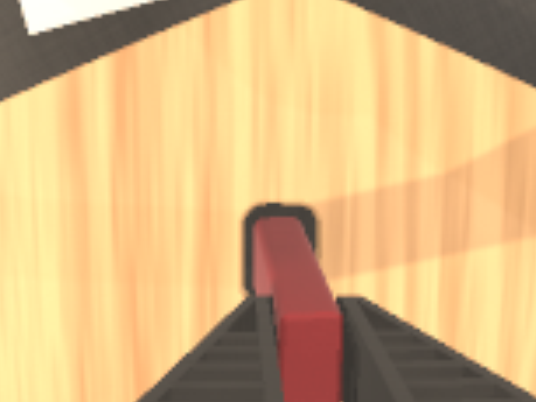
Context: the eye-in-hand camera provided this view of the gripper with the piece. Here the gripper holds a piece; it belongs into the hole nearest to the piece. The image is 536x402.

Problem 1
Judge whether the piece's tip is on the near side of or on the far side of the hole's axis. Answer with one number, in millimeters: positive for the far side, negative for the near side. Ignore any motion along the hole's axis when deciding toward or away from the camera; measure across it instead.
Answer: -1
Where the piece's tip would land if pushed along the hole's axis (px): (277, 251)
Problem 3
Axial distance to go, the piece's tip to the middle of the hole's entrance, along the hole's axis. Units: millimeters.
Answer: Unclear from this far: about 0 to 11 mm. A closer look would help.
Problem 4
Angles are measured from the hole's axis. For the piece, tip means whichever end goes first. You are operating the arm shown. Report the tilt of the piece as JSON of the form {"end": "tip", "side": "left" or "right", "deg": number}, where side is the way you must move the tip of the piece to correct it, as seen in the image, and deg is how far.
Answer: {"end": "tip", "side": "right", "deg": 2}
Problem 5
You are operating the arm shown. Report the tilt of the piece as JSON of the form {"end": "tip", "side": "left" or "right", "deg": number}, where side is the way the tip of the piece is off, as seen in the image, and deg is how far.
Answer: {"end": "tip", "side": "left", "deg": 2}
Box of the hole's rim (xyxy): [243, 204, 317, 305]
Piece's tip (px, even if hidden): (277, 254)
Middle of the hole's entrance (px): (280, 255)
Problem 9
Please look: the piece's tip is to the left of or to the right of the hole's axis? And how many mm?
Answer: 1 mm left
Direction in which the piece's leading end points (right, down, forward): [-0.04, -0.24, 0.97]
